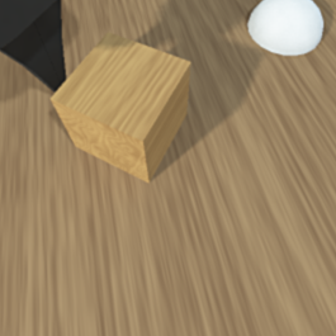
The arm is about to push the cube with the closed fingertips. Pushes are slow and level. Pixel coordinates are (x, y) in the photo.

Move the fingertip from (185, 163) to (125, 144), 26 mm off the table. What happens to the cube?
It slides, and turns clockwise by about 15° (seen from above).
